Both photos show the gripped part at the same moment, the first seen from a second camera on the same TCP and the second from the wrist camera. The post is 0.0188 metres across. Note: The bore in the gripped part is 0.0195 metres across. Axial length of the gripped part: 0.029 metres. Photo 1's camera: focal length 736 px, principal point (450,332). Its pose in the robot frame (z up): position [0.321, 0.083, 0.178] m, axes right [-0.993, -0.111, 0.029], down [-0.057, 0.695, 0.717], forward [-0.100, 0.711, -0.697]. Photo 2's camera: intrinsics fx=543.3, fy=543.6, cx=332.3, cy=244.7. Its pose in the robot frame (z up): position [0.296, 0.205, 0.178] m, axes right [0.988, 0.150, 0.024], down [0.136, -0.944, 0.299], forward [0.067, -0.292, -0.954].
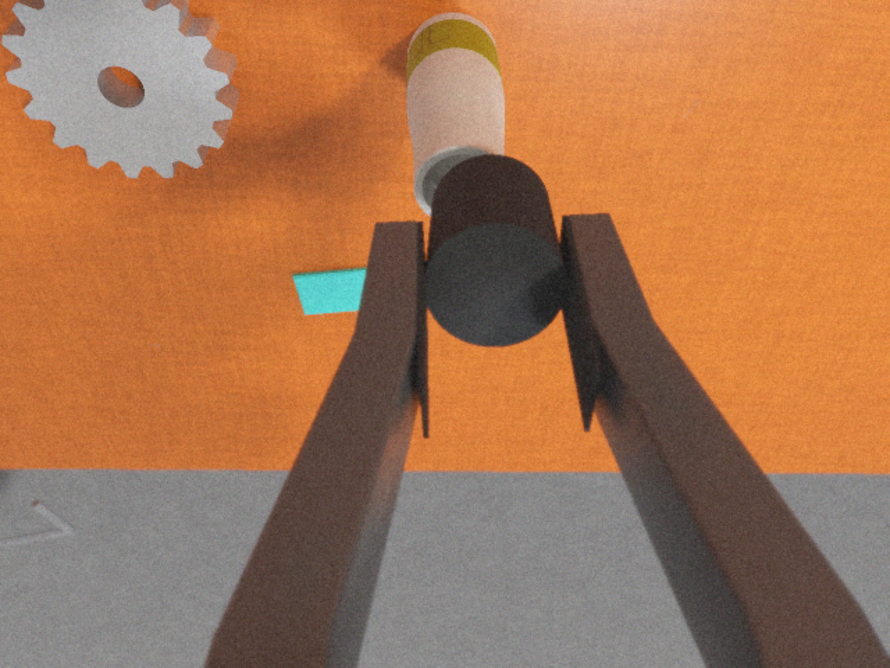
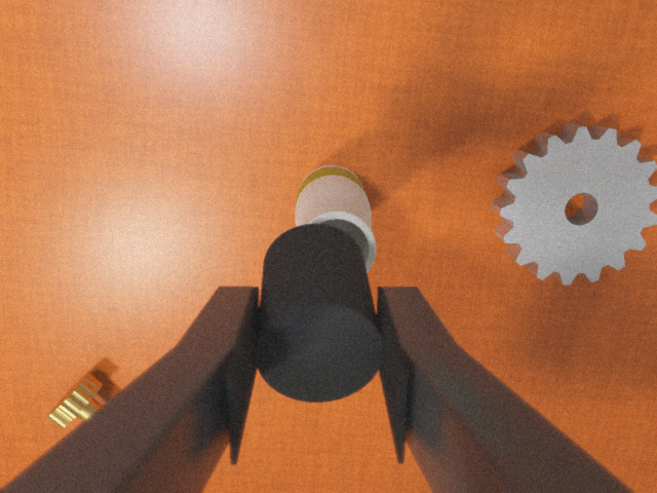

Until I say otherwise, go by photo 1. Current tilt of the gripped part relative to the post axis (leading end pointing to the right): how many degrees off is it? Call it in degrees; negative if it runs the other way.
+2

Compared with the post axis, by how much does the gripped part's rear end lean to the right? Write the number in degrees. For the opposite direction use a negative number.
-2

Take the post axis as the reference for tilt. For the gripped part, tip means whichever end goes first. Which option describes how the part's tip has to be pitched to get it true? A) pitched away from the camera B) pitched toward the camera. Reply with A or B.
B

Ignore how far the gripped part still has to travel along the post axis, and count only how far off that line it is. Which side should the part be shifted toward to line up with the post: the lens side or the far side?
the far side
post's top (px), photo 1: (461,188)
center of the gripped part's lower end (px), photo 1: (490,210)
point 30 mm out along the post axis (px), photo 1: (467,291)
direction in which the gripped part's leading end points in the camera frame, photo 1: [0.02, -0.56, 0.83]
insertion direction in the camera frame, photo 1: [-0.03, -0.72, 0.70]
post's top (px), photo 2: (336,250)
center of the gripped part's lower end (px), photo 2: (314,268)
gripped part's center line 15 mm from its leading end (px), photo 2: (316,308)
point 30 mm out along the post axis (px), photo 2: (341,301)
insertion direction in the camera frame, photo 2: [-0.02, -0.30, 0.95]
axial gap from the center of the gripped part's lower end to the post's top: 9.1 mm
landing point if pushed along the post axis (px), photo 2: (314,254)
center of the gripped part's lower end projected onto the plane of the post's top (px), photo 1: (487,182)
